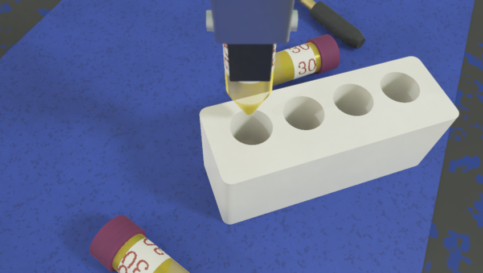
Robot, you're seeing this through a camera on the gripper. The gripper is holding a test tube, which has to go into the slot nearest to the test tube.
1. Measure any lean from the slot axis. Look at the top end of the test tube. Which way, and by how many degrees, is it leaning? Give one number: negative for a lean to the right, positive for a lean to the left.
+2°

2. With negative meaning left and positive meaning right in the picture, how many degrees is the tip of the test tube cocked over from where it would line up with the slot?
2°

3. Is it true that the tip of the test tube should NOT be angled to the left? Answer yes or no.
no

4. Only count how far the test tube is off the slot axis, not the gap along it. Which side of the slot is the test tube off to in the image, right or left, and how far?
Left, 1.7 mm

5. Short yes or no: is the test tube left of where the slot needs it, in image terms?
Yes

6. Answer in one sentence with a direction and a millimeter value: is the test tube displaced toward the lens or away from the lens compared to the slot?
It is displaced 2.9 mm away from the lens.
